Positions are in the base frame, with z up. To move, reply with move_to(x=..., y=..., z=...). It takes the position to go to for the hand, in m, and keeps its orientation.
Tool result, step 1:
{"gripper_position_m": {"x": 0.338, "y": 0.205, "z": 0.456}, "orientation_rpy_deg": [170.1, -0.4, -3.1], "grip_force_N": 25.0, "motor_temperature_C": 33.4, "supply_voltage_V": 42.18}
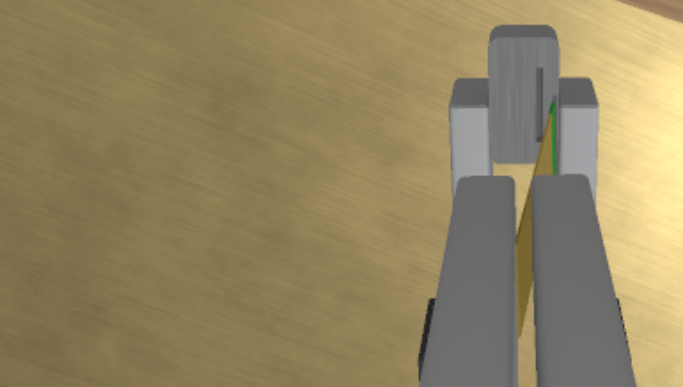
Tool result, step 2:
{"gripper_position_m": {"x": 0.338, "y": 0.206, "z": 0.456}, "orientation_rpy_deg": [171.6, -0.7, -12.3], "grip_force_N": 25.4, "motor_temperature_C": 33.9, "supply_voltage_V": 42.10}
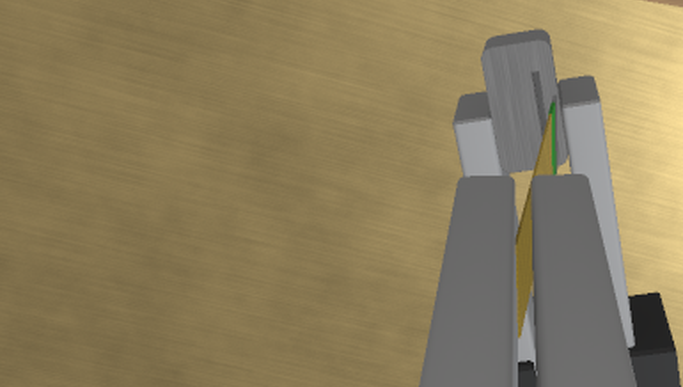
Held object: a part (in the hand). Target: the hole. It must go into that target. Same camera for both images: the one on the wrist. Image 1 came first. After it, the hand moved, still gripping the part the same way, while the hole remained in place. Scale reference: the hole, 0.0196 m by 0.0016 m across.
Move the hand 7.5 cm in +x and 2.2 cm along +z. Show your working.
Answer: Now at {"x": 0.338, "y": 0.206, "z": 0.456}
Move by {"x": 0.075, "y": 0.000, "z": 0.022}
x: 0.338 + 0.075 = 0.413
y: 0.206 + 0.000 = 0.206
z: 0.456 + 0.022 = 0.478
=> move_to(x=0.413, y=0.206, z=0.478)
